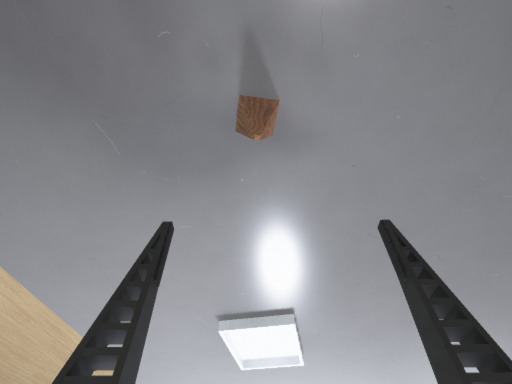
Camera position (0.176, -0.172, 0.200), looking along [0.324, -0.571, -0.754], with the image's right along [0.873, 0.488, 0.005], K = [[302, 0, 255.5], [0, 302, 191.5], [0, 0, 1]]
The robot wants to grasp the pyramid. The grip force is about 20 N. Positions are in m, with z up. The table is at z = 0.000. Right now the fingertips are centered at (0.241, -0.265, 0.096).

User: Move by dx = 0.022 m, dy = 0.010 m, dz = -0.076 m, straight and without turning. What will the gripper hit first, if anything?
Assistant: Nothing

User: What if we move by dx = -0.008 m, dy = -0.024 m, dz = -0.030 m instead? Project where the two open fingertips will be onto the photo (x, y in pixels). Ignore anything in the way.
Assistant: (158, 208) and (326, 207)

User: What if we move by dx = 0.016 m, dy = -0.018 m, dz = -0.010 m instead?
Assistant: (193, 240) and (371, 238)
